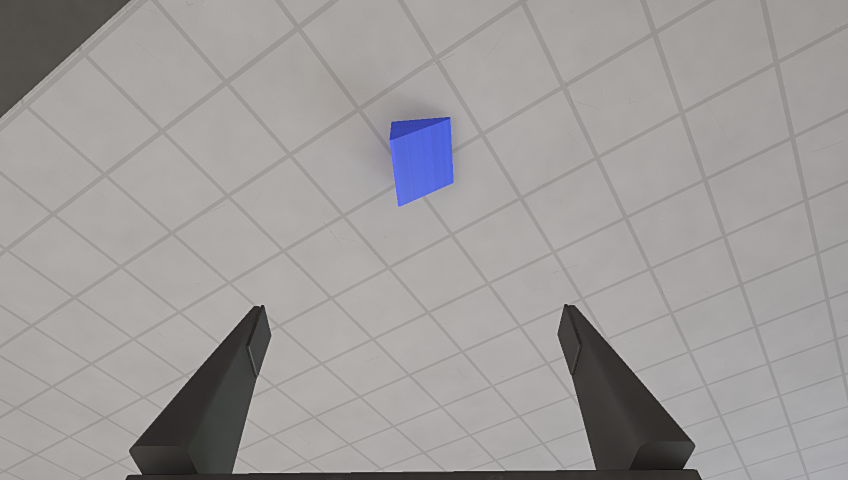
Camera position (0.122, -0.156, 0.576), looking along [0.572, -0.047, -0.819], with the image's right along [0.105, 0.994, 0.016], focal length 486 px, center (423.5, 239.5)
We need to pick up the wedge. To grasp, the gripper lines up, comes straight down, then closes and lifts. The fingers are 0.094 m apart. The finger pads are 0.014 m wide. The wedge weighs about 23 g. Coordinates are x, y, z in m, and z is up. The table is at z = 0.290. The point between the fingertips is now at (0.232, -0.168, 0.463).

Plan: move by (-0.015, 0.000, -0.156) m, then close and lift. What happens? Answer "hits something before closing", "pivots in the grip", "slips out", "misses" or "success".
misses
